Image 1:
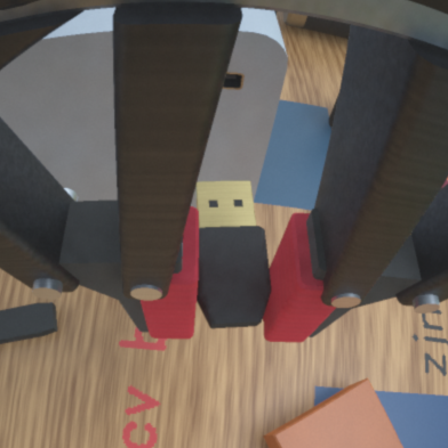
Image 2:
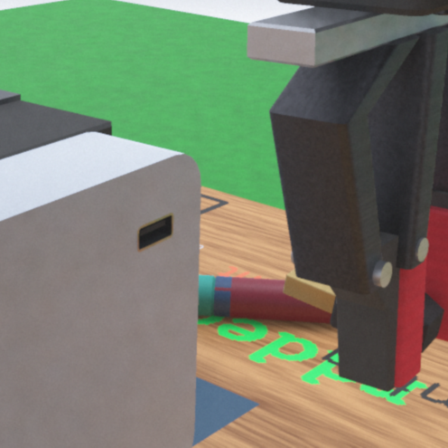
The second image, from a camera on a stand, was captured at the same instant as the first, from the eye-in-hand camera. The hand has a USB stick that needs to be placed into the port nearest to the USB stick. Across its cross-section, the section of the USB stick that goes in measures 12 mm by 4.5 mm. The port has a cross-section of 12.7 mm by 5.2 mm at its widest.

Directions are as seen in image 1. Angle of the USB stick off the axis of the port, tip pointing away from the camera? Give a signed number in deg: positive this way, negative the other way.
-9
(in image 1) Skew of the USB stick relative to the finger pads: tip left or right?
left
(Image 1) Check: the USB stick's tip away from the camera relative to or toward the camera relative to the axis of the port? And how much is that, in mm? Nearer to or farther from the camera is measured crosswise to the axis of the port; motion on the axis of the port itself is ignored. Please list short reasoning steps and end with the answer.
Image 1: tip at (222, 185), port at (218, 80)
Image 2: tip at (296, 274), port at (155, 232)
Let g be the gap along the axis, d the offset away from image 1's camera, and s the offset to the right in image 1
s ≈ 0.0 mm
In image 1 it looks 23.6 mm out along the axis: 0.61 g + 0.8 d = 23.6
In image 2 it looks 0.1 mm across the axis (down is positive): 0.85 d - 0.52 s = 0.1
Solving: g = 38.5 mm, d = 0.1 mm
So: 0.1 mm away
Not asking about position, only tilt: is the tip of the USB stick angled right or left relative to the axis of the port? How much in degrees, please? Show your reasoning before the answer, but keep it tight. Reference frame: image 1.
Tip at (222, 185)
30 mm back along its center line: (234, 317)
If it were straight, that would be at (224, 311)
The difference has a component of 10.7 px right
At about 5.09 px/mm, that's 10.7 / 5.09 = 2.1 mm
Its rear end leans asin(2.1 / 30) = 4° that way, so its tip points left
So: 4° left
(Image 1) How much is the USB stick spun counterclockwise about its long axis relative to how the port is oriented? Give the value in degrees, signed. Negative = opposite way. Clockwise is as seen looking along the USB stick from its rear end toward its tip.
0
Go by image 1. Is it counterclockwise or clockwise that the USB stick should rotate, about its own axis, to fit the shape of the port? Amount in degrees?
0°
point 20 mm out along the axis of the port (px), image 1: (220, 127)
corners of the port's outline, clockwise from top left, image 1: (195, 72), (242, 74), (240, 88), (194, 86)
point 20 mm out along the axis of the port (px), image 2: (225, 252)
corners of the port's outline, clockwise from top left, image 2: (138, 229), (172, 214), (171, 234), (138, 250)
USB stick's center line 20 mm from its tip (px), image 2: (381, 309)
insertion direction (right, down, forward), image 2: [-0.80, -0.18, 0.57]
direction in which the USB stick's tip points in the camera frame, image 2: [-0.84, -0.30, 0.45]
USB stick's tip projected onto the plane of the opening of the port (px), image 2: (155, 232)
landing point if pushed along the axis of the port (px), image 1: (218, 80)
